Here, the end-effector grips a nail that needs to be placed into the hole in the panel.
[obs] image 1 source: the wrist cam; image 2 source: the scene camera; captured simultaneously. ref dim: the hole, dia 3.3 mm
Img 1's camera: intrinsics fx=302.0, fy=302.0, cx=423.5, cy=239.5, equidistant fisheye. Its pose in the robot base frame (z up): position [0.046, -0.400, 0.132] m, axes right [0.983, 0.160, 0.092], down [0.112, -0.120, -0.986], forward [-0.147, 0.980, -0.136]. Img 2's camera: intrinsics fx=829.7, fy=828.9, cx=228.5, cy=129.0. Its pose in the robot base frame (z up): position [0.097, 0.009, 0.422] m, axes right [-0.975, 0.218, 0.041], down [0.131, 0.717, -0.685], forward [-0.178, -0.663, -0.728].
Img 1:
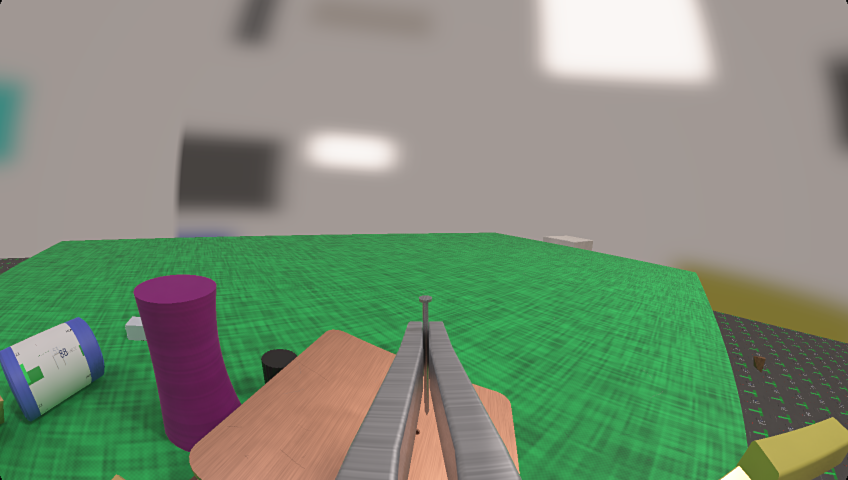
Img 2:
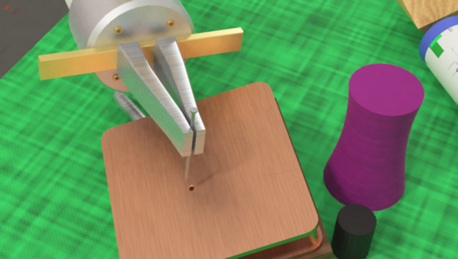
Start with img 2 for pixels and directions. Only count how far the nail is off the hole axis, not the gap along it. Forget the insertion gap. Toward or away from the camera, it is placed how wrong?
Too much toward the camera

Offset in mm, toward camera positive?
1.6 mm

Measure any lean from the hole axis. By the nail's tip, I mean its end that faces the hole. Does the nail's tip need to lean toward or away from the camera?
It needs to lean away from the camera.

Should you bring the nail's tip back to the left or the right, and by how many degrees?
The right, 20°

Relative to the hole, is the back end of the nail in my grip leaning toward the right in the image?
Yes

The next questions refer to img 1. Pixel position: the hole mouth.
(415, 431)

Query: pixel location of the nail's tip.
(426, 415)

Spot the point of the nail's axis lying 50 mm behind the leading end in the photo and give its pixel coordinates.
(425, 311)

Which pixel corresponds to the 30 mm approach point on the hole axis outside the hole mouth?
(441, 382)

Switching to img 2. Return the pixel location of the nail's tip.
(185, 181)

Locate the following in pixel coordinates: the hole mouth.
(191, 188)

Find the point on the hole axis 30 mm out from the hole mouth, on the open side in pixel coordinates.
(178, 157)

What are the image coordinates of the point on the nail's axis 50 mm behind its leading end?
(193, 116)

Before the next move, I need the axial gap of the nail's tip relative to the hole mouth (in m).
0.0098 m

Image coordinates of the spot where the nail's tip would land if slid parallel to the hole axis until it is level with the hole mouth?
(189, 190)

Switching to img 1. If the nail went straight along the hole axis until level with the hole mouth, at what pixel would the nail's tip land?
(419, 429)
